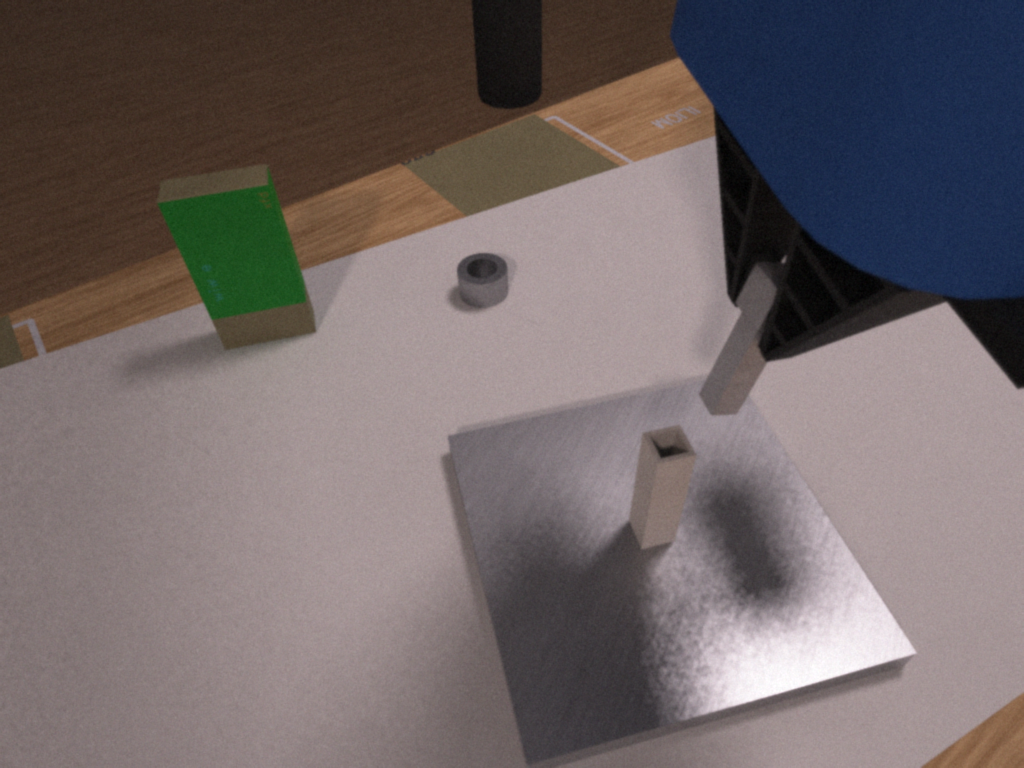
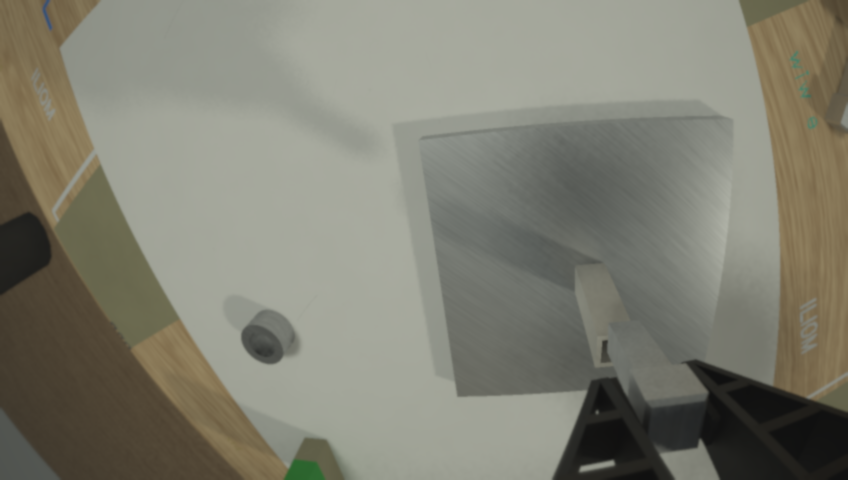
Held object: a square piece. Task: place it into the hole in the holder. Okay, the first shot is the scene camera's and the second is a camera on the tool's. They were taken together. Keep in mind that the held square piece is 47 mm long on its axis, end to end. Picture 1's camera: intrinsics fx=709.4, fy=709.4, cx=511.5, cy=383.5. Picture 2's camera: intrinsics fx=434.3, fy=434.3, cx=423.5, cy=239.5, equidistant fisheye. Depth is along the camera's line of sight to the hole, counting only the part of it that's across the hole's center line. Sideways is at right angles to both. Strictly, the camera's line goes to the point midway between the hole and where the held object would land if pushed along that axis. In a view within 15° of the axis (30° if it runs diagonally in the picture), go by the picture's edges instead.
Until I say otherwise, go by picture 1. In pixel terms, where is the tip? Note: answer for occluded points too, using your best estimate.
(717, 405)

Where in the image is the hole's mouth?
(669, 443)

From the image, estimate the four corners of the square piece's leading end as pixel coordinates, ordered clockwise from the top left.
(698, 395), (723, 394), (736, 415), (710, 416)

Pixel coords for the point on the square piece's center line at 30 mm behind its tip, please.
(760, 327)

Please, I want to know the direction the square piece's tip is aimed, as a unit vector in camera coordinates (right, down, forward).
[-0.20, 0.72, 0.66]

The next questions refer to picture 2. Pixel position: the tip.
(622, 335)

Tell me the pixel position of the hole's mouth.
(615, 350)

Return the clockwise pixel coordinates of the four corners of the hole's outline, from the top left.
(602, 340), (630, 337), (627, 360), (600, 363)

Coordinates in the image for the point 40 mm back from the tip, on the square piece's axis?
(664, 408)

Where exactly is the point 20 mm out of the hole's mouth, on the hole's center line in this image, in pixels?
(628, 393)

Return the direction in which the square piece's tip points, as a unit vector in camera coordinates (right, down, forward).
[0.21, -0.15, 0.97]

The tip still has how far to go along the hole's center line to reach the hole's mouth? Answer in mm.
11.8 mm

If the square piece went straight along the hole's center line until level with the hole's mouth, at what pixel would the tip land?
(614, 313)

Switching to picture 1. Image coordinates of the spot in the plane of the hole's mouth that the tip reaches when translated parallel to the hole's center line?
(710, 430)

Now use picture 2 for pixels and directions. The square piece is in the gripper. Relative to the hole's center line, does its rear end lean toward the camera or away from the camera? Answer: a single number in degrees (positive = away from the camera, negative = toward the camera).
-13.7

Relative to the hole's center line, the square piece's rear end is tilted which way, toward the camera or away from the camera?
Toward

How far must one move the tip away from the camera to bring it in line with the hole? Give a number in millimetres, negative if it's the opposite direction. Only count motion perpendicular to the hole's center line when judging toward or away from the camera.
13.9

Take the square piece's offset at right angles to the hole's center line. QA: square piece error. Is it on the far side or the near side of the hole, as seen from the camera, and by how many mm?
Near side, 13.9 mm

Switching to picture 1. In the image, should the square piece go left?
Yes

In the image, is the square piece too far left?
No
